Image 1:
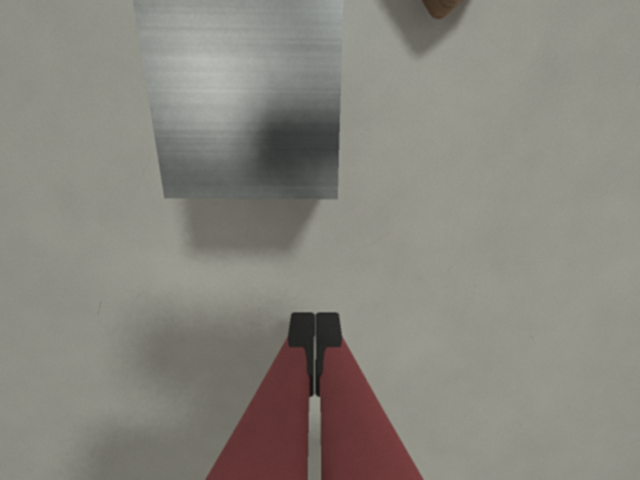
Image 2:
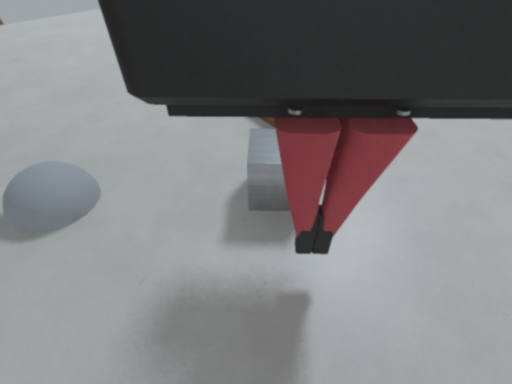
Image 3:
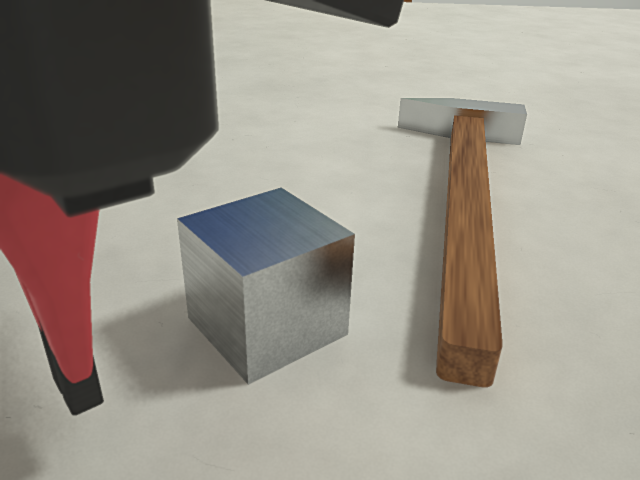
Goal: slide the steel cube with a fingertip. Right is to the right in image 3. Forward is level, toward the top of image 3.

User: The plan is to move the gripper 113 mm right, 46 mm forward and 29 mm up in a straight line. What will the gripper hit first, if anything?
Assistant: The steel cube
